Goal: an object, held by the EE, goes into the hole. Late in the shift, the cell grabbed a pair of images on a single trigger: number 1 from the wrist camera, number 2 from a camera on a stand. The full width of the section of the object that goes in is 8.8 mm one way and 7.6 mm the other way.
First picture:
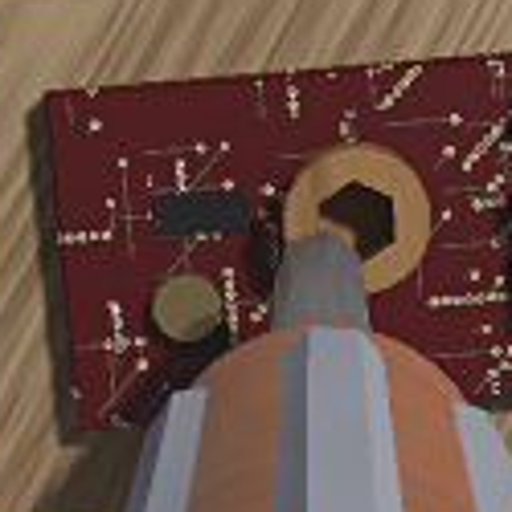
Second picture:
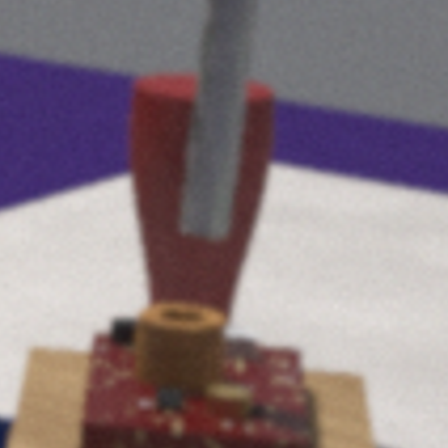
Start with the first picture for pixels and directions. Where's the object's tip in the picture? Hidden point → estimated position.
[319, 269]
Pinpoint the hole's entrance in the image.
[356, 222]
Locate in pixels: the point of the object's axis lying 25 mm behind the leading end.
[319, 318]
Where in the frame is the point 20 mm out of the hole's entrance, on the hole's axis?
[358, 242]
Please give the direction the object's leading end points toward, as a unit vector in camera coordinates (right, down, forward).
[0.01, -0.21, 0.98]
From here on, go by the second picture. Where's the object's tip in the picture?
[203, 233]
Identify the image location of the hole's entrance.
[182, 315]
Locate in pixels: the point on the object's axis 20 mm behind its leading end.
[217, 122]
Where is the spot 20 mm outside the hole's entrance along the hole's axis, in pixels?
[188, 205]
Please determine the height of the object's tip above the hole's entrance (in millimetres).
16.2
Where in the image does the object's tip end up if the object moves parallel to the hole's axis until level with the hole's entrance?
[198, 322]
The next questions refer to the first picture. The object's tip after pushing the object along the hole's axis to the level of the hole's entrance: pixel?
[320, 251]
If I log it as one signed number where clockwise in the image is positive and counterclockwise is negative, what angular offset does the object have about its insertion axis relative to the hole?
16°
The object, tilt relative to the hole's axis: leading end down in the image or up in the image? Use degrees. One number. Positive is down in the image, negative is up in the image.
-3
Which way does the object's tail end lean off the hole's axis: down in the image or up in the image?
Down
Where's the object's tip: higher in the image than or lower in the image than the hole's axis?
Lower
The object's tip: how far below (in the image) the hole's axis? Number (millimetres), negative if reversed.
3.1
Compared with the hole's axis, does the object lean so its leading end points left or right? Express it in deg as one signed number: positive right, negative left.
0
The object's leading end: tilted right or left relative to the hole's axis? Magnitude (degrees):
0°
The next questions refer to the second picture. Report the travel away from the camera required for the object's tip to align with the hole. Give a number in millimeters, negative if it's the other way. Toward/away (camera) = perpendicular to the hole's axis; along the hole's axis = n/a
4.1
